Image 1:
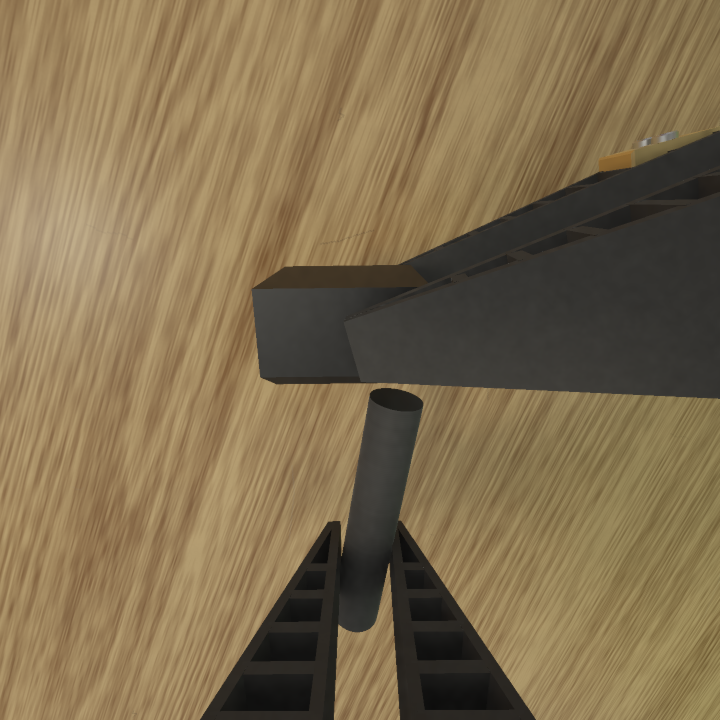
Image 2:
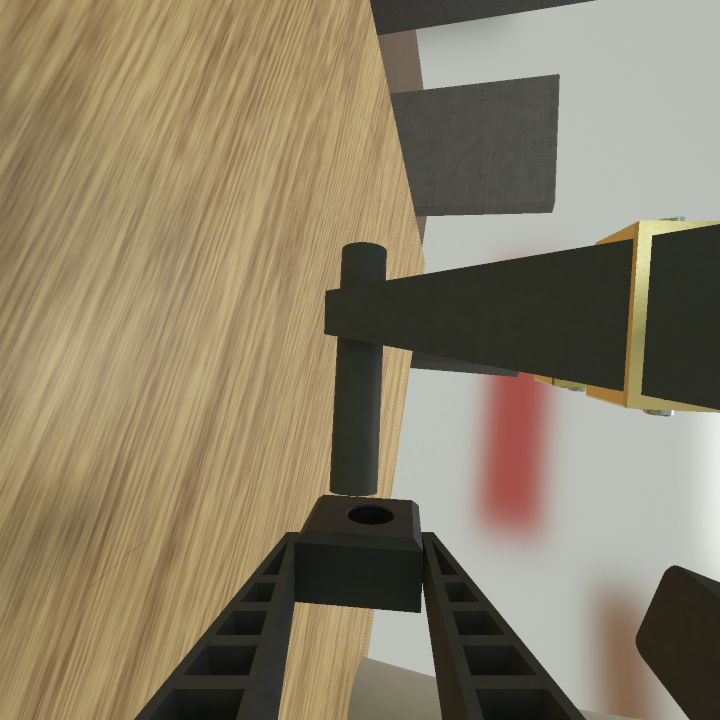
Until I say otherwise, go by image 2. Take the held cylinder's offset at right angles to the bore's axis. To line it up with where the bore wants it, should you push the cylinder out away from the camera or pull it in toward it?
Push out

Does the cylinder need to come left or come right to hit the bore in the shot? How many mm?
Right, 5 mm

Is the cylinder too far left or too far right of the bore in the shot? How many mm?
Left, 5 mm

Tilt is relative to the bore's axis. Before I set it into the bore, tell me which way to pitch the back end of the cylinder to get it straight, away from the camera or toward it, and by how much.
Toward the camera by 9°

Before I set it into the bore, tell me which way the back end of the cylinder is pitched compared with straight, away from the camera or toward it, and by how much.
Away from the camera by 9°
